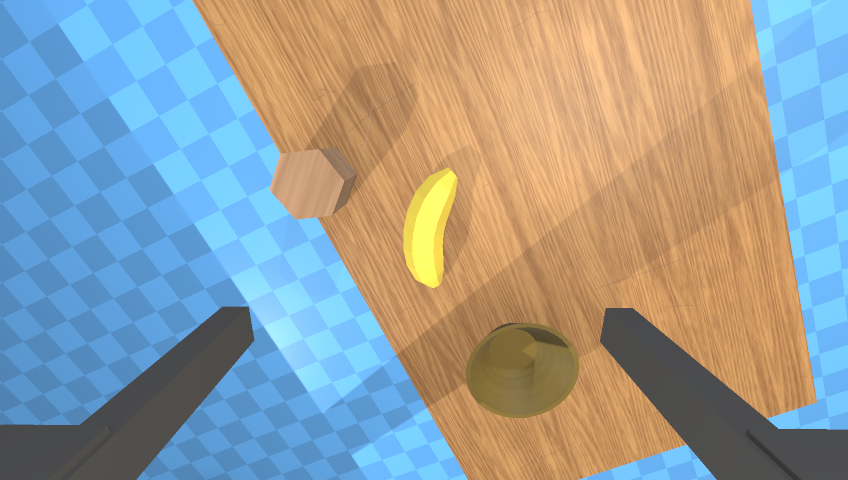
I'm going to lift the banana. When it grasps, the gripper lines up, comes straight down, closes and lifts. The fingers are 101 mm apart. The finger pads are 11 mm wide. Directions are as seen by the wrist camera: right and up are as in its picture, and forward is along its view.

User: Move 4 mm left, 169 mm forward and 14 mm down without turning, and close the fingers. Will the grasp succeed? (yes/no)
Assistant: no

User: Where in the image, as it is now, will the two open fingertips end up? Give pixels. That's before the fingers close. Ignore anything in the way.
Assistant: (355, 287) and (483, 288)

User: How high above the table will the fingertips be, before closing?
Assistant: 8 mm
